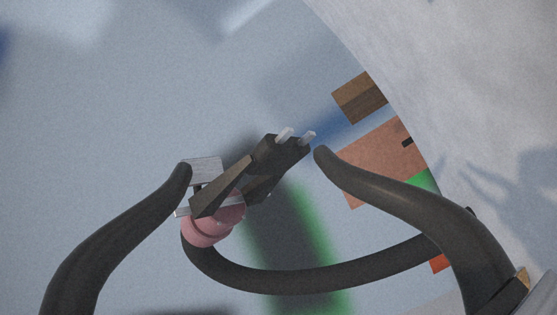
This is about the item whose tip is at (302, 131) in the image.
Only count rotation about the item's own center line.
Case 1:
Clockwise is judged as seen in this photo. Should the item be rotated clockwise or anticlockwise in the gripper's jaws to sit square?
anticlockwise
